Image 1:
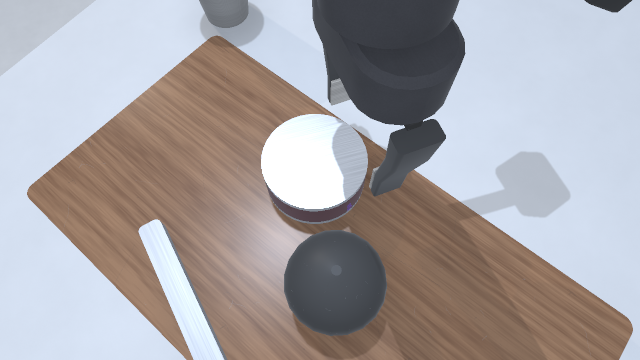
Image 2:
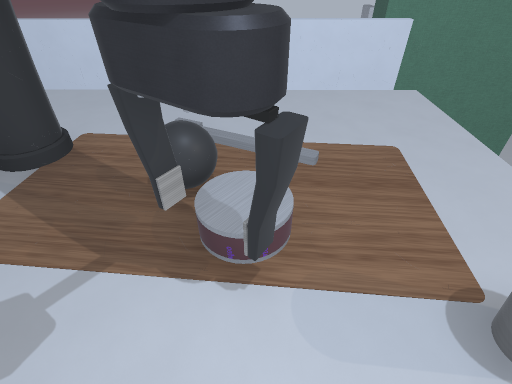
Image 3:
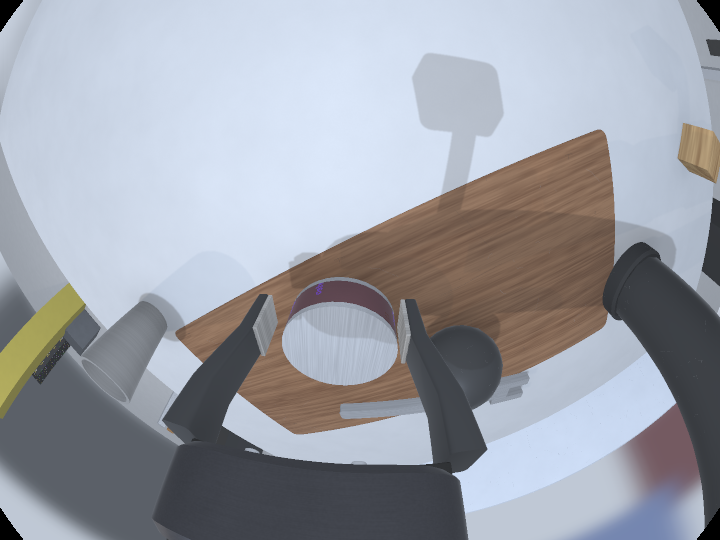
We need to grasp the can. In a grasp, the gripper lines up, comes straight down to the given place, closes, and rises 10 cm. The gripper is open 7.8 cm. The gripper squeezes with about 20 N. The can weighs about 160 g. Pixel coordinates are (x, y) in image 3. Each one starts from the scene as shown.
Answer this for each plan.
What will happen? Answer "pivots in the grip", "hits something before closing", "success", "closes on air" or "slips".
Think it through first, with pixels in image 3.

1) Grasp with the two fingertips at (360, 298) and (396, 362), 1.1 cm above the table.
Way in: a finger hits the can at (343, 323).
Answer: hits something before closing

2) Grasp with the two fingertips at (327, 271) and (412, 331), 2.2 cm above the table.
Way in: clear.
The fingers overlap it by 1.3 cm from their tips.
They meet a corner or a slope.
That's too steep for friction to hold.
Answer: slips
